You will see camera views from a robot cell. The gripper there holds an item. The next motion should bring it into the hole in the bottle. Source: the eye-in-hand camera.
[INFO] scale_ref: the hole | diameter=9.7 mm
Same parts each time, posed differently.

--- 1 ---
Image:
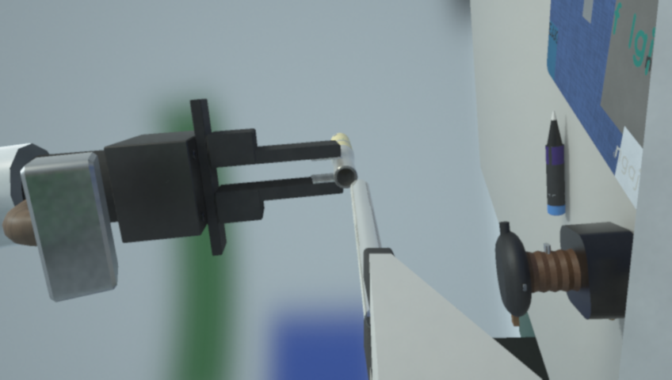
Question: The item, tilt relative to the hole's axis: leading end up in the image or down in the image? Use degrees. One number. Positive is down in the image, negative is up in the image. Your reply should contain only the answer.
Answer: -10

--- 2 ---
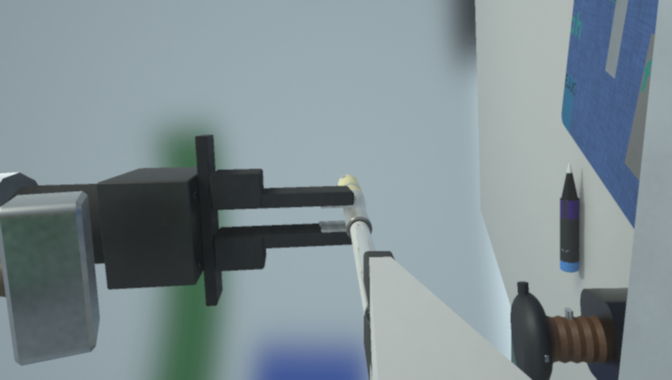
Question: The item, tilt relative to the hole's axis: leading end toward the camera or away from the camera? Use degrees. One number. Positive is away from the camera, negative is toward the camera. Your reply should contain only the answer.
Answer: 0

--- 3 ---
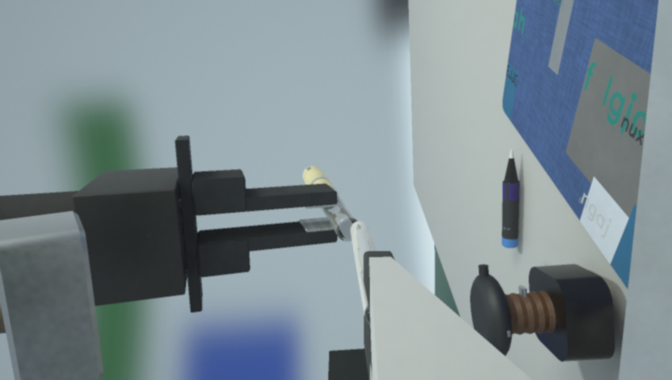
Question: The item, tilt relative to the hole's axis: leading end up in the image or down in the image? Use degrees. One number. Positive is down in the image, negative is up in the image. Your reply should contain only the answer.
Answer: 4

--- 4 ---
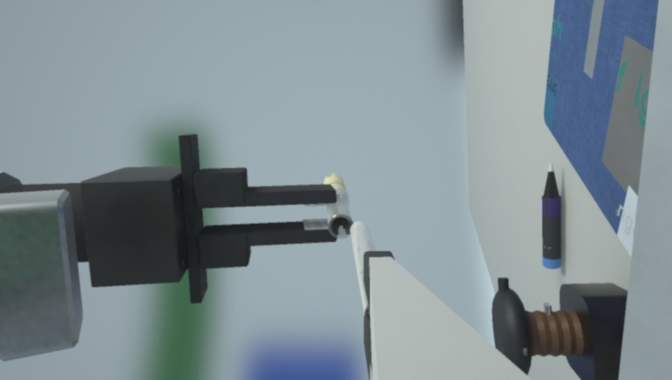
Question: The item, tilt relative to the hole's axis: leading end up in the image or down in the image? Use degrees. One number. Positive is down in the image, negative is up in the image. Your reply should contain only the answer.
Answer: 0

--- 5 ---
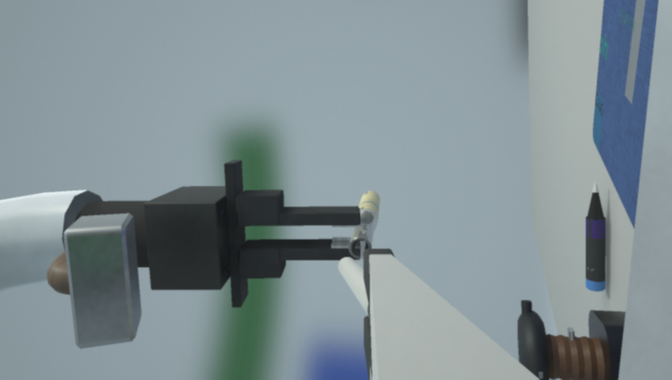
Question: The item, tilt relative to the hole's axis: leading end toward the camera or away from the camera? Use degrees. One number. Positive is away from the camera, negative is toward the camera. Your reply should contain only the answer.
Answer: 15

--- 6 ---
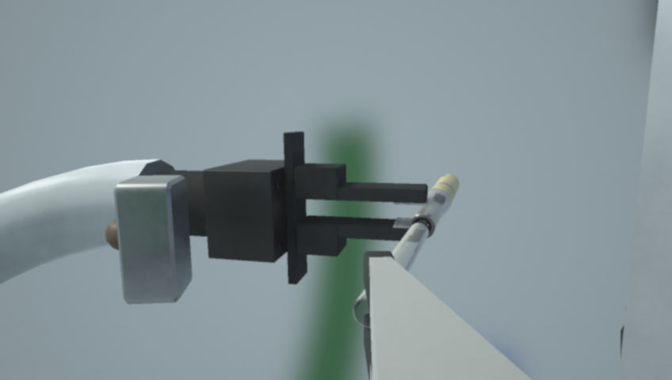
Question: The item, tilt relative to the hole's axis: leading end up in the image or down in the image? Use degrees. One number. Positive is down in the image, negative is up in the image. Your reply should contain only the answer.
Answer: 0

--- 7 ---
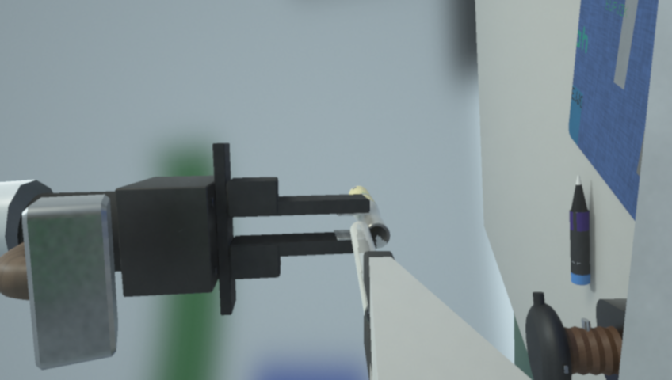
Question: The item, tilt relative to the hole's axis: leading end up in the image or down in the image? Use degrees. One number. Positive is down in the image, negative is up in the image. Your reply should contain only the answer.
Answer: -2

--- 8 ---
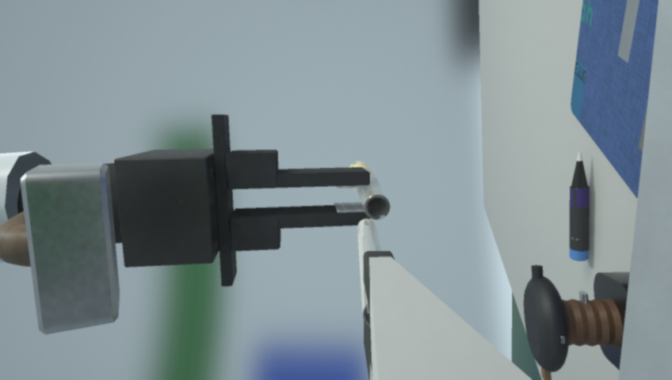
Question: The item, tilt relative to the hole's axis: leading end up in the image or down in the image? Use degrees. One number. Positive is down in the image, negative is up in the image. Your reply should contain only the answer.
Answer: -1
